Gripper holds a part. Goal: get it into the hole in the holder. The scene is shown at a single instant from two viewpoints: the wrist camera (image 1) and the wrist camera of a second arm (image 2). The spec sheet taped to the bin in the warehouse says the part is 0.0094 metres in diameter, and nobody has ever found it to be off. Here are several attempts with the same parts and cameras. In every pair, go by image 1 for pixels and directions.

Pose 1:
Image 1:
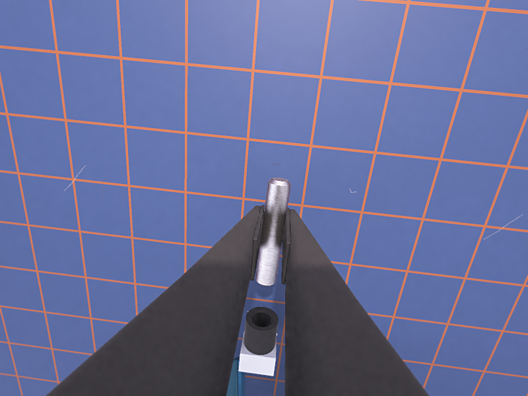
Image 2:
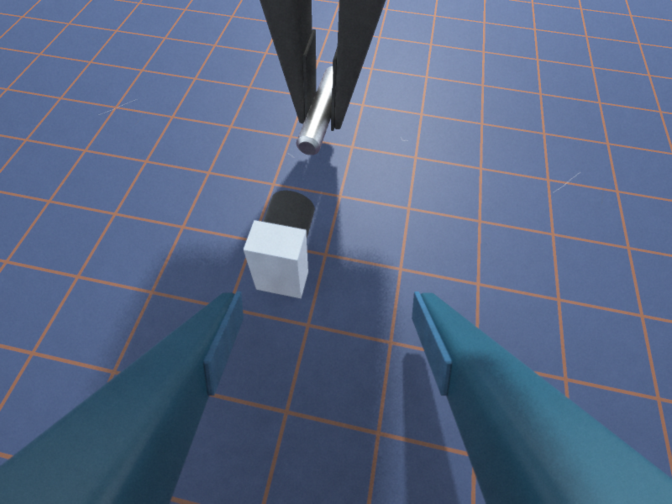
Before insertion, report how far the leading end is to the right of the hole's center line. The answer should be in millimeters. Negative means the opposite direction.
-0.4

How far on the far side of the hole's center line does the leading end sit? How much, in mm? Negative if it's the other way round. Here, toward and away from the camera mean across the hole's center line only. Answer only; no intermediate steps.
-4.4

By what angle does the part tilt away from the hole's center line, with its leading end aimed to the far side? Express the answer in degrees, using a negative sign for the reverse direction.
-2

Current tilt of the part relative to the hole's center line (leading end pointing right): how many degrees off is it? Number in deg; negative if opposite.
-2

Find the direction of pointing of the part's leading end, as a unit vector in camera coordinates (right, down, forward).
[-0.12, 0.95, 0.28]

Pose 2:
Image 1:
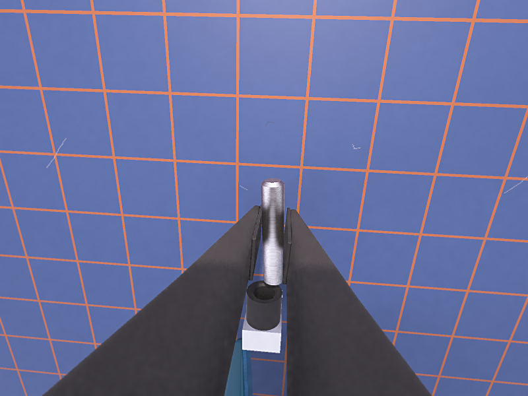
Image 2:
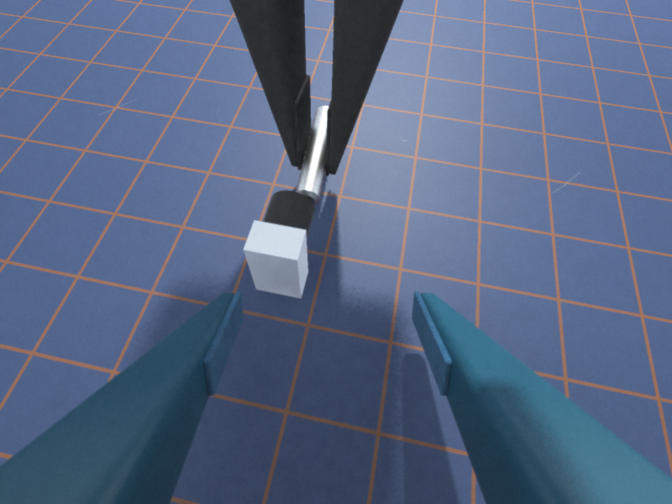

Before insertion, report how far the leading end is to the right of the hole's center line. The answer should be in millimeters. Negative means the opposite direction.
+4.0

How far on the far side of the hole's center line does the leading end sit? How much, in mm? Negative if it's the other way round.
+1.8

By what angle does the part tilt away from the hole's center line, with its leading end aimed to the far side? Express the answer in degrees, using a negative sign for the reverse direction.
0

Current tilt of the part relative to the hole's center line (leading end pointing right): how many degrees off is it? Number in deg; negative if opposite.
+3

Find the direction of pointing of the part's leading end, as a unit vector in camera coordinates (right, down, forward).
[0.02, 0.94, 0.33]

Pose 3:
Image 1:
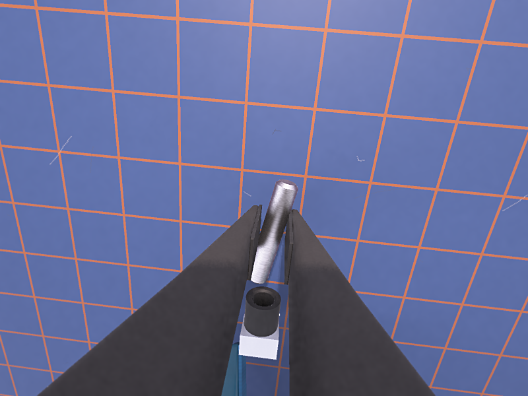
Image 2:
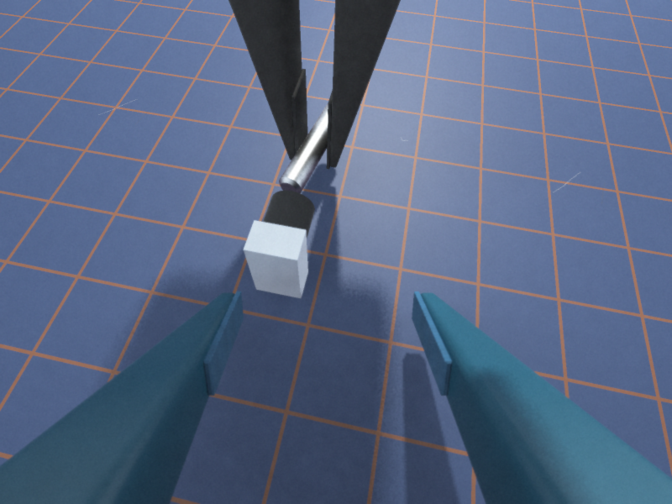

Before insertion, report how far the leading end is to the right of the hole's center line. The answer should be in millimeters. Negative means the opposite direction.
-3.9

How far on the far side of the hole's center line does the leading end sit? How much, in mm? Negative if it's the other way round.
+1.9

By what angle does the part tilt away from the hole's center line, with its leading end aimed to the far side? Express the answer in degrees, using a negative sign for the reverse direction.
0

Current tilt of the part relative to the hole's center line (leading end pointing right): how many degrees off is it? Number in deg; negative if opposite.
-11

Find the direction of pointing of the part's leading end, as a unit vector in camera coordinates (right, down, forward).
[-0.27, 0.91, 0.33]
